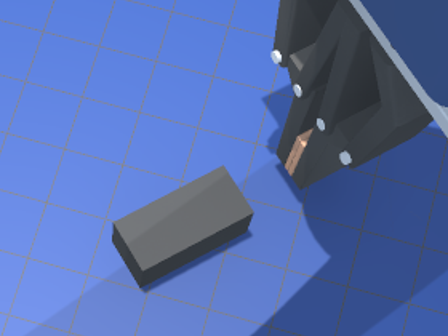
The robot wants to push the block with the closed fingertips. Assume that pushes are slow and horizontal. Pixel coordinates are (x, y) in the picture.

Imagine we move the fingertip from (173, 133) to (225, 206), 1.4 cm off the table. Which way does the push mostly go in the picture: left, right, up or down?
down

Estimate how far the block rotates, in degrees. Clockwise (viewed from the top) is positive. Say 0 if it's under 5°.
42
